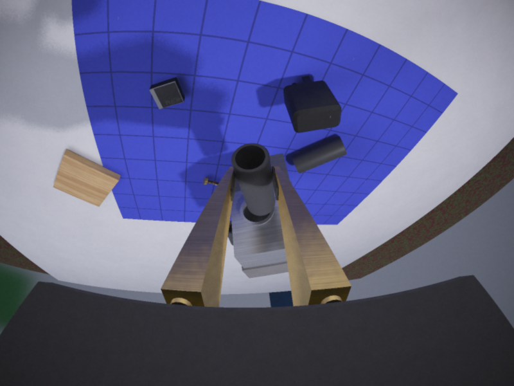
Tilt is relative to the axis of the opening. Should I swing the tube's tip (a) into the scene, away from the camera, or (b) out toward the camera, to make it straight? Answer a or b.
b
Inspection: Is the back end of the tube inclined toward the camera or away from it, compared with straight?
The back end is inclined 4° toward the camera.
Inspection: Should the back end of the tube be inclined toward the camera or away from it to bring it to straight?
The back end should be inclined 4° away from the camera.
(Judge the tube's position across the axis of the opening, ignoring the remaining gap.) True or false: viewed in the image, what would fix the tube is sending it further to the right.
False
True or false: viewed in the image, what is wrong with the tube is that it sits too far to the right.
True
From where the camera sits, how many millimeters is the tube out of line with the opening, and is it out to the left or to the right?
5.0 mm, to the right
